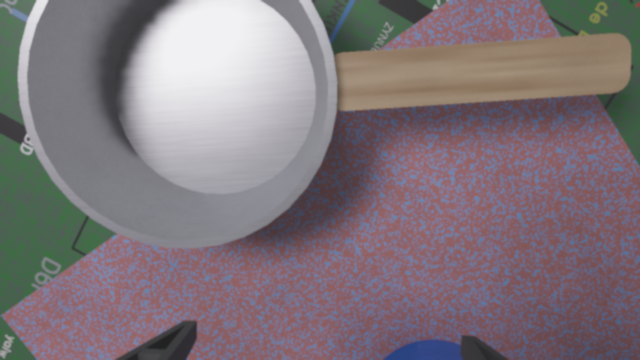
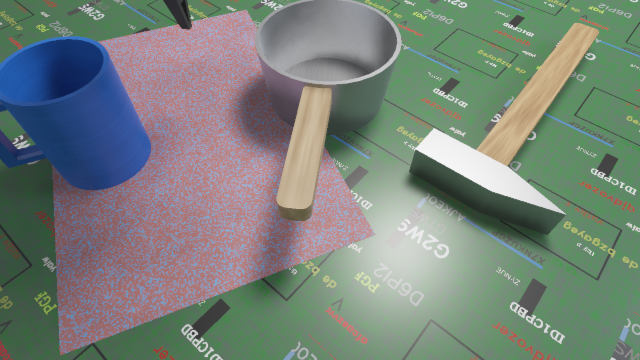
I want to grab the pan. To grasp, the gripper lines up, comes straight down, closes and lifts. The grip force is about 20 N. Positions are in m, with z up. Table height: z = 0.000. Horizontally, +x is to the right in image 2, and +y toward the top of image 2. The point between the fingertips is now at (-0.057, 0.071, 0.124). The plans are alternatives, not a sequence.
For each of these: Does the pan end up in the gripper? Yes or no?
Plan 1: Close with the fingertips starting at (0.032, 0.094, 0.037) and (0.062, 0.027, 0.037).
Yes
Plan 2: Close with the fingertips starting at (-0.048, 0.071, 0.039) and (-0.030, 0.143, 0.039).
No
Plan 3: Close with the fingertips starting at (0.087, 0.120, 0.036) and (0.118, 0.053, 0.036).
No
